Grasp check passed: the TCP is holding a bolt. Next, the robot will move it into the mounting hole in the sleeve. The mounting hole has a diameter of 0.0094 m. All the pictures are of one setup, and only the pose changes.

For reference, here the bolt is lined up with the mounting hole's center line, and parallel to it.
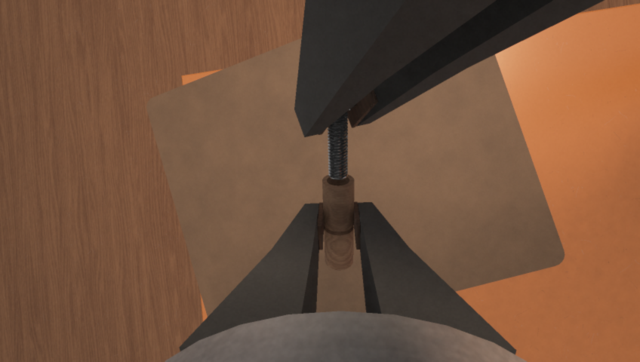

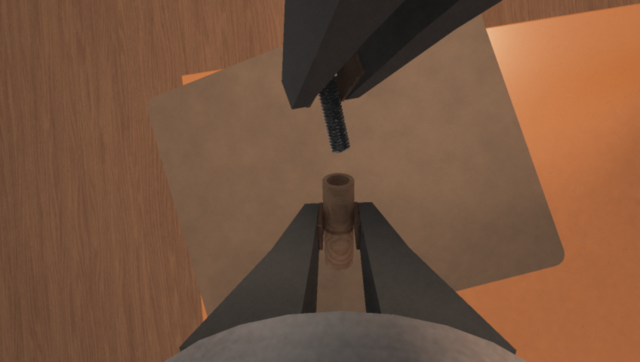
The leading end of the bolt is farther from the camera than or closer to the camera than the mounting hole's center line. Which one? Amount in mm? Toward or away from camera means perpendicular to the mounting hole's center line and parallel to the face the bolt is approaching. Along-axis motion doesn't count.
farther, 1.8 mm
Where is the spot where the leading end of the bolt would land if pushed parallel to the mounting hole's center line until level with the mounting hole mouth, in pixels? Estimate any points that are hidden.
x=341, y=178
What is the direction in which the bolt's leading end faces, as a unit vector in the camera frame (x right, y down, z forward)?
[0.23, 0.89, 0.40]

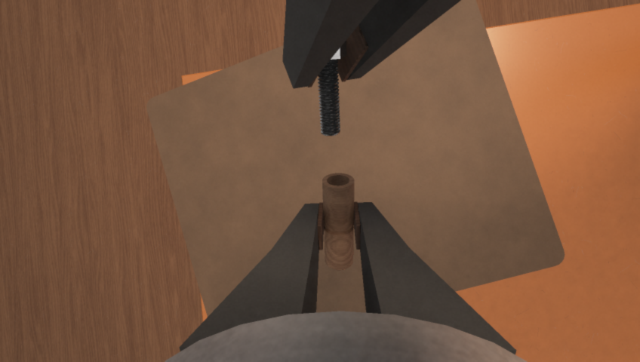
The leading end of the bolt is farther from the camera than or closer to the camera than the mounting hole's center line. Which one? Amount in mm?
farther, 4.7 mm
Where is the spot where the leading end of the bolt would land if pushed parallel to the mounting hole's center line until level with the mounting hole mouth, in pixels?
x=331, y=175
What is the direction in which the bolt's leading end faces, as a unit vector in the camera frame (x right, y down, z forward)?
[0.07, 0.87, 0.48]

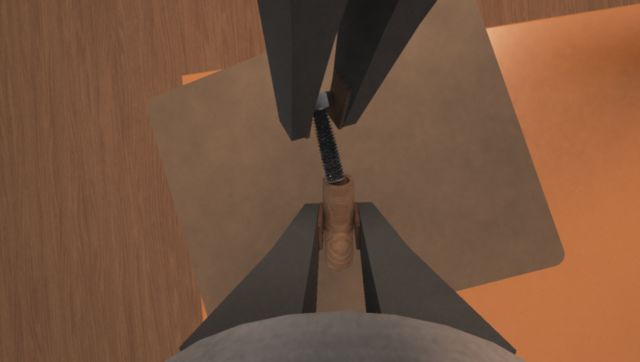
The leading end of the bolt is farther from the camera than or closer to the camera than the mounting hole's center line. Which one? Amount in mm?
closer, 3.0 mm
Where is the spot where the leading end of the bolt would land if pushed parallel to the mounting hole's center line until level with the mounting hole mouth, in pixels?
x=335, y=183
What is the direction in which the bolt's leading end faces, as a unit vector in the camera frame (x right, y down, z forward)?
[0.24, 0.95, 0.19]

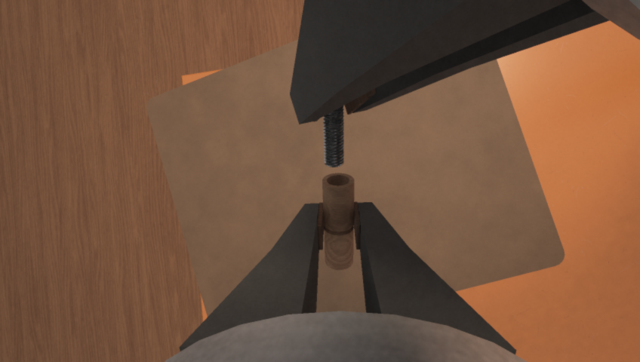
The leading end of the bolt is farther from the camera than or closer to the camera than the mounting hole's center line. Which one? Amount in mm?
closer, 0.4 mm
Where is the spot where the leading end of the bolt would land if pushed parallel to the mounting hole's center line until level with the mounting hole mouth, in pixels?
x=334, y=180
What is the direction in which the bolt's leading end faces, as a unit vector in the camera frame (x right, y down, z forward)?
[0.04, 0.88, 0.47]
